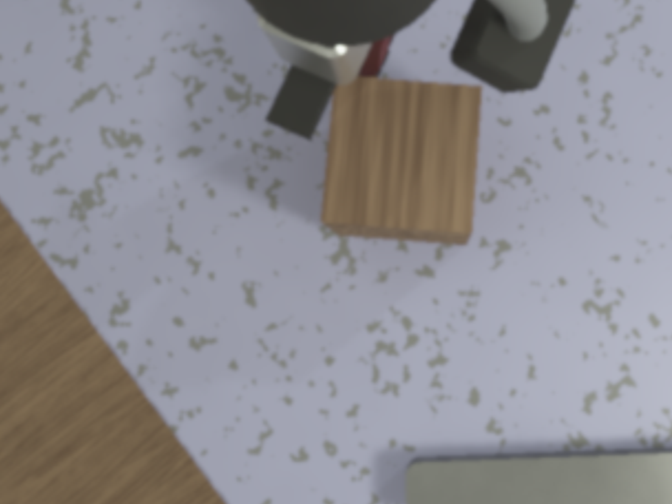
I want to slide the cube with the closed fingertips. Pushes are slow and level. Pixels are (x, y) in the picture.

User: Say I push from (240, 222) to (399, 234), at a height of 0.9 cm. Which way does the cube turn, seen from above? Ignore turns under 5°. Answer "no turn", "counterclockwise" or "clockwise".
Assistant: counterclockwise
